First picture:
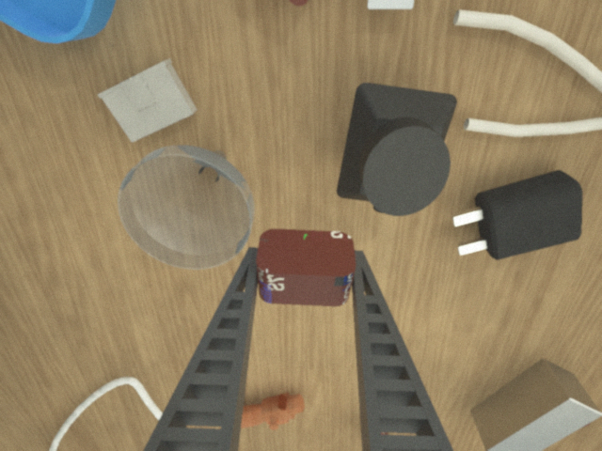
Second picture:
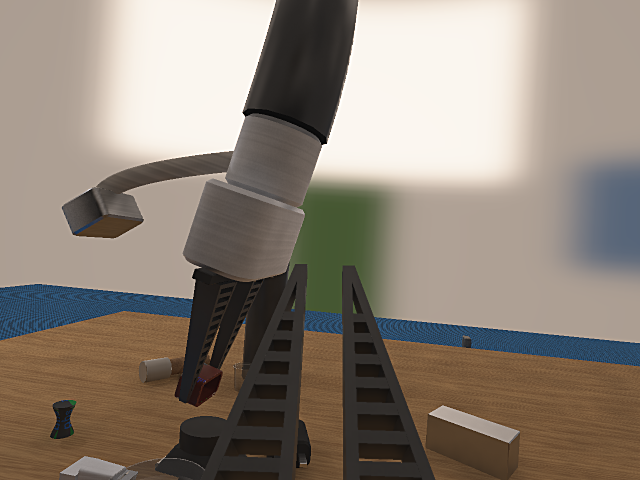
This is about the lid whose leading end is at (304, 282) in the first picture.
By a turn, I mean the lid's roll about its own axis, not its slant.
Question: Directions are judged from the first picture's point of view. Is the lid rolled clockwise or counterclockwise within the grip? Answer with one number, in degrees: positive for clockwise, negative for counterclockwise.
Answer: 0
